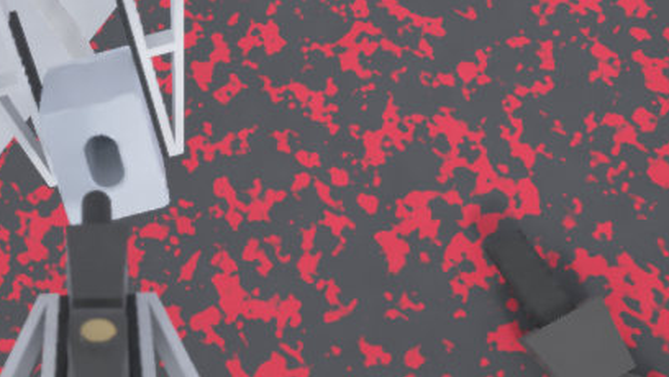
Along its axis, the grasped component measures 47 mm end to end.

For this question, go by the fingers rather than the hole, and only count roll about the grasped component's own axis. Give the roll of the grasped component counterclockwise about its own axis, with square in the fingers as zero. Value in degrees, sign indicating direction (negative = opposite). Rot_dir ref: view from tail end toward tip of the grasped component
0
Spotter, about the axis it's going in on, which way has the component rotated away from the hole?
Clockwise
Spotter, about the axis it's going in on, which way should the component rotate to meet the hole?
Counterclockwise
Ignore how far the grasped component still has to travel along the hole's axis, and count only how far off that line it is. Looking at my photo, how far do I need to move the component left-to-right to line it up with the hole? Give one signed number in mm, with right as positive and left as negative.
+1.5 mm
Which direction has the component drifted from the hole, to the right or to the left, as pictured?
It has drifted to the left.
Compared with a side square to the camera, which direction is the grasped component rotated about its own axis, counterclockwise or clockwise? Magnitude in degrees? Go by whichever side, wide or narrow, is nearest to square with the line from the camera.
0 deg
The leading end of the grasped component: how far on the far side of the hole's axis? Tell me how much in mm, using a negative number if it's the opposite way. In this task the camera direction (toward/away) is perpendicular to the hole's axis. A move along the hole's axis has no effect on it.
4.5
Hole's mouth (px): [104, 162]
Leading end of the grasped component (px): [96, 214]
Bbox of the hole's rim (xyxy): [84, 136, 124, 189]
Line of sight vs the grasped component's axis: 31 deg
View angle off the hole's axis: 28 deg
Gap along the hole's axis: 8.8 mm
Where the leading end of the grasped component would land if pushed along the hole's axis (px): [96, 186]
